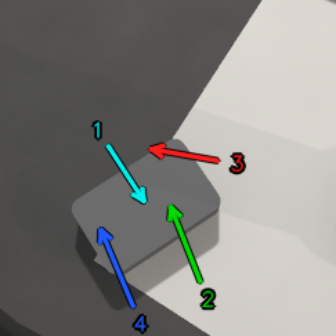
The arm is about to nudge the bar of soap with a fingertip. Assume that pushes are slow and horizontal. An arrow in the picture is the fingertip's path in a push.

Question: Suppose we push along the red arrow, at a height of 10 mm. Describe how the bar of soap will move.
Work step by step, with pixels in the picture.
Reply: The push goes from [217, 160] to [151, 149].
In the picture, it goes mostly left.
The center of mass is at [147, 207].
The push's line passes above the center of mass.
Pushing left, above the center of mass, turns it counterclockwise.
Answer: It slides, and turns counterclockwise by about 35° (seen from above).
